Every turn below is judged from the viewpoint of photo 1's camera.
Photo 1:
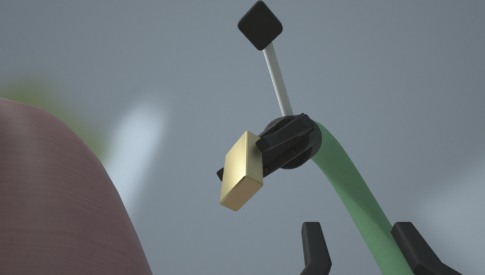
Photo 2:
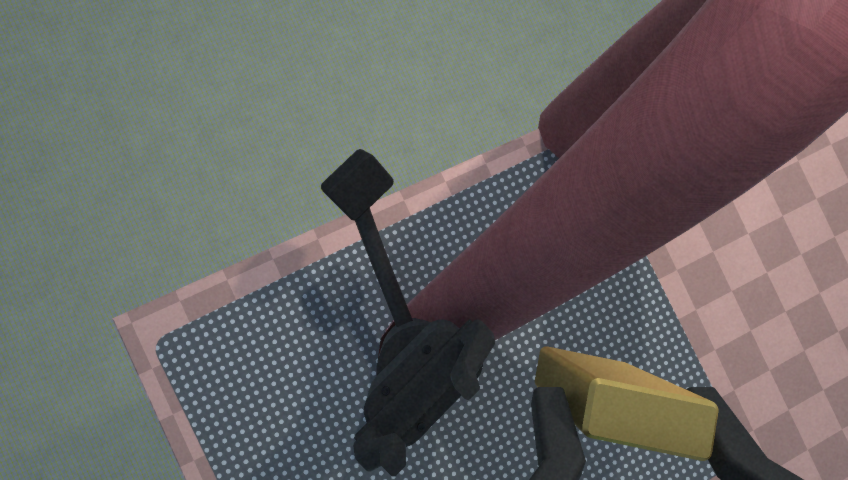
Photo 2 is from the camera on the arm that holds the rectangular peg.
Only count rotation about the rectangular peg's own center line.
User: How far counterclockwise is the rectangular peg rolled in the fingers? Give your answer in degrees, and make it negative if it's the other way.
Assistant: 11
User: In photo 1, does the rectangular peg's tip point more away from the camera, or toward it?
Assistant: toward
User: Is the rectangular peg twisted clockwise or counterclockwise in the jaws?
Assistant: counterclockwise
